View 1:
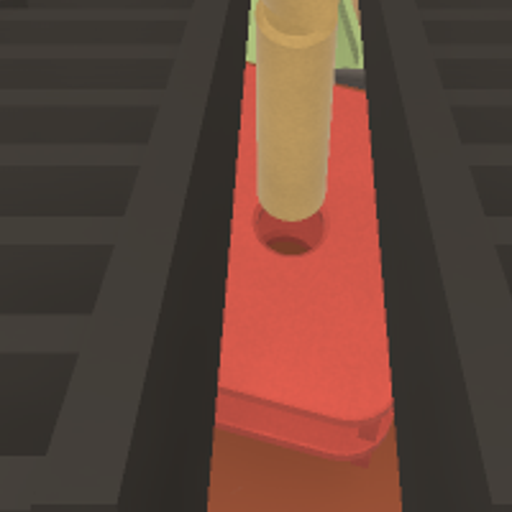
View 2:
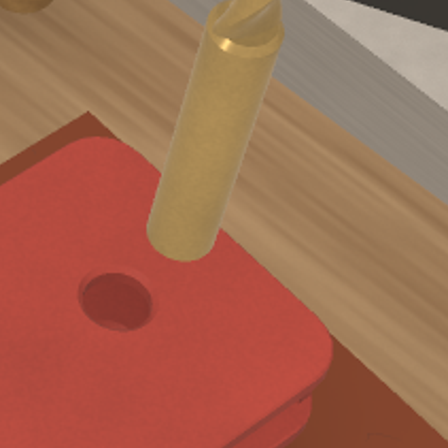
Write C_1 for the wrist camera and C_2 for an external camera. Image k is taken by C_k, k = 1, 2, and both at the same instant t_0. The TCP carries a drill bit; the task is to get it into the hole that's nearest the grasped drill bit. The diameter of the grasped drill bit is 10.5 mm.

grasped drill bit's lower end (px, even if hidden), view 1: (291, 192)
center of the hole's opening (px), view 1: (291, 221)
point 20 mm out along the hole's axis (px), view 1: (298, 161)
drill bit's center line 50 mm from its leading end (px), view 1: (296, 7)
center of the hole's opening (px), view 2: (118, 297)
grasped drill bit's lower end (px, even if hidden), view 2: (179, 236)
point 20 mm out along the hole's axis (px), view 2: (138, 220)
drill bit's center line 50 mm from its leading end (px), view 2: (247, 21)
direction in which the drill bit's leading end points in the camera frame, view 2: [-0.06, 0.57, 0.82]
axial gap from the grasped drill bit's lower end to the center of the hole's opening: 23.6 mm
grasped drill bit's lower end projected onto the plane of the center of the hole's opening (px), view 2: (153, 327)
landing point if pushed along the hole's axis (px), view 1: (283, 262)

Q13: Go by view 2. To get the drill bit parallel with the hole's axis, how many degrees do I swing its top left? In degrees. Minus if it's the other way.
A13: 1

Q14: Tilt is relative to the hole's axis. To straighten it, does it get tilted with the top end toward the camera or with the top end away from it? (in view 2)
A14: Top away

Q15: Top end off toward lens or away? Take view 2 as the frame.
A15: toward

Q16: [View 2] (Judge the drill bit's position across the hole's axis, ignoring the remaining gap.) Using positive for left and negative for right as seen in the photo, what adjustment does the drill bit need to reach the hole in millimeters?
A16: +6.6 mm

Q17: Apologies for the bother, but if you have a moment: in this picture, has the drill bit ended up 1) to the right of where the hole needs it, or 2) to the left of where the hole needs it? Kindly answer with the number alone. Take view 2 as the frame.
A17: 1

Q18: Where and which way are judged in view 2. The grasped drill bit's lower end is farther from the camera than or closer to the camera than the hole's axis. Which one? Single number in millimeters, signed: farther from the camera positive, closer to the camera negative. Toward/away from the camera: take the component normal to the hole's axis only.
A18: -3.8

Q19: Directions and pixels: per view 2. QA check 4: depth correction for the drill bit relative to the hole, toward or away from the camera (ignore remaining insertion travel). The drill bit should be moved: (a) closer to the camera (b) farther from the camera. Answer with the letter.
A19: b

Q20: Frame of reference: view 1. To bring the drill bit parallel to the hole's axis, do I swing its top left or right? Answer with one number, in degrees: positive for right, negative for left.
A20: 2

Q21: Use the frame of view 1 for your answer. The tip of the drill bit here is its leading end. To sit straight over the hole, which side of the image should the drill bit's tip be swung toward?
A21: Left

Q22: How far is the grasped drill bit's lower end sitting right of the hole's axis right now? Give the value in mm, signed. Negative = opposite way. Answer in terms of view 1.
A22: -0.5
